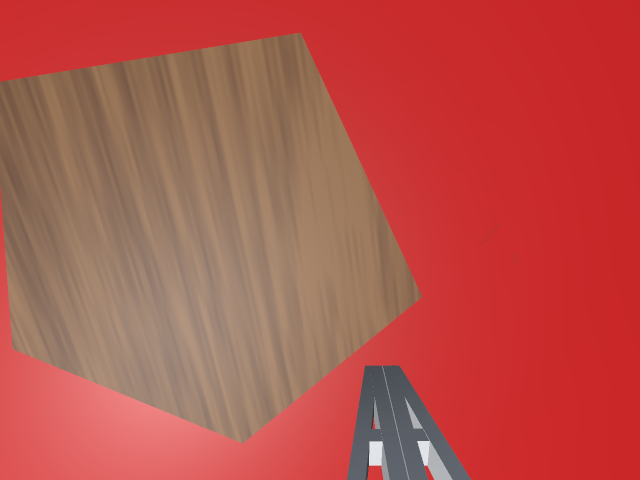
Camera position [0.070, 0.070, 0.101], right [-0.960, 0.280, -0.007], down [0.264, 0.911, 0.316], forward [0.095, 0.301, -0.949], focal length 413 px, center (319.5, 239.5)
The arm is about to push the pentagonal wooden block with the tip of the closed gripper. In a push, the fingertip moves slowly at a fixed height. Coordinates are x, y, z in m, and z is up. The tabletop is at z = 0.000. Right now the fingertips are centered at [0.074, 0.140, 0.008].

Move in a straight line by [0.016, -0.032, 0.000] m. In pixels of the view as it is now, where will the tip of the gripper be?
[286, 284]

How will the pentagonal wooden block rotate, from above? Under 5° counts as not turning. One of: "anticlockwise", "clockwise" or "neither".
neither
